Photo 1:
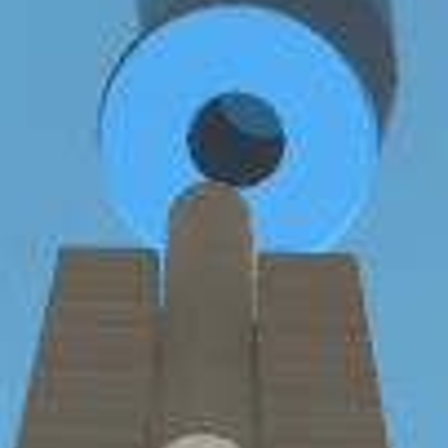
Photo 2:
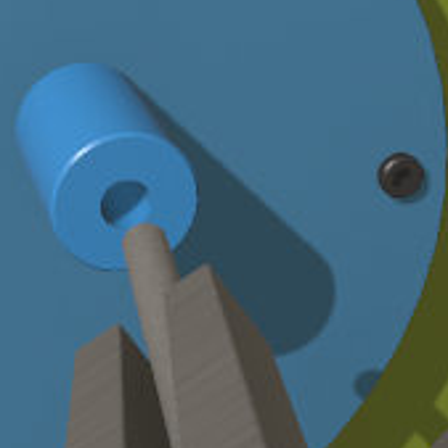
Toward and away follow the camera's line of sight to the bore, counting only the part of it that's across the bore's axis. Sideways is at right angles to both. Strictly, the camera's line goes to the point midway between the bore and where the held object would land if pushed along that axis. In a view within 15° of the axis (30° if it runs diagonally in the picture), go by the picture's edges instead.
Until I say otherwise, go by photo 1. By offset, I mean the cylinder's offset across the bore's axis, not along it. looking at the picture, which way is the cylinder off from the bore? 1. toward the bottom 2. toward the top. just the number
1
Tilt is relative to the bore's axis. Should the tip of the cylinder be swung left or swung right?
It should be swung right.
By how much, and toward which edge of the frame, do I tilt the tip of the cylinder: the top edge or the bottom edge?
3° toward the bottom edge
